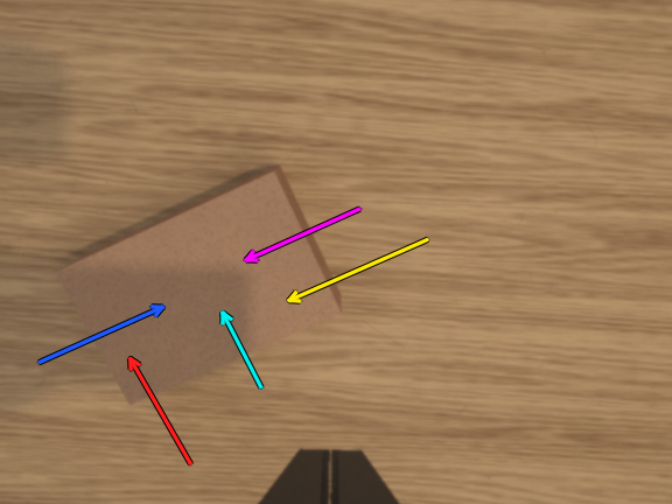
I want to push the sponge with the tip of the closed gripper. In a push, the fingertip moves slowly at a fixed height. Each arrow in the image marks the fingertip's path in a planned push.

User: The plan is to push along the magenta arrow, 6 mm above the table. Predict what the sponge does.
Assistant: It slides along with almost no turn.
